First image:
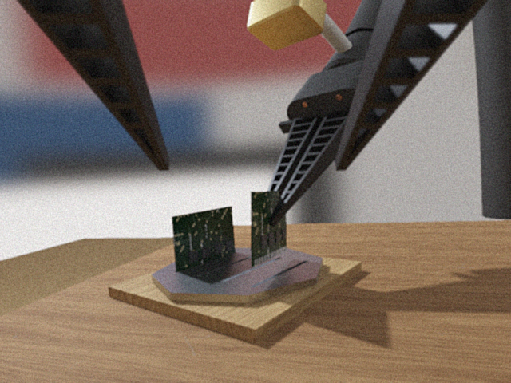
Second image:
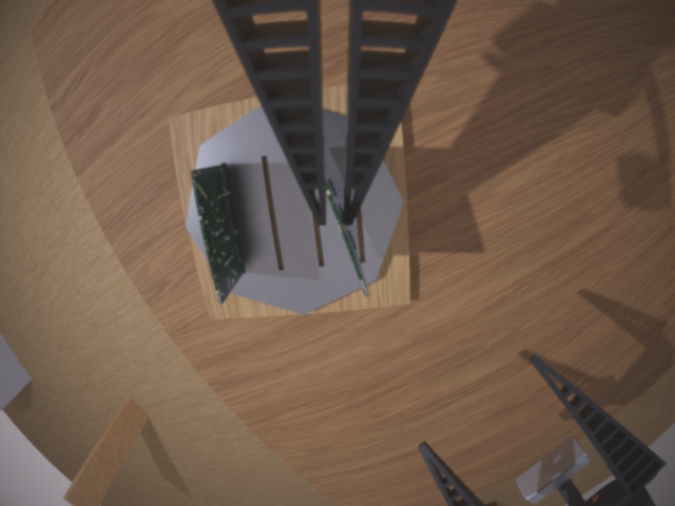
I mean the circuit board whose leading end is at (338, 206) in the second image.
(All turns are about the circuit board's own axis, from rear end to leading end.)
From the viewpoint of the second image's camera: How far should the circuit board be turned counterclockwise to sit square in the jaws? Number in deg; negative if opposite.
-21
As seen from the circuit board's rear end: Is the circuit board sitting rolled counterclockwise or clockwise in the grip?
counterclockwise
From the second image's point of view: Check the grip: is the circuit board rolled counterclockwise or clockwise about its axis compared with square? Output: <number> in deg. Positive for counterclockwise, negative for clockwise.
+21
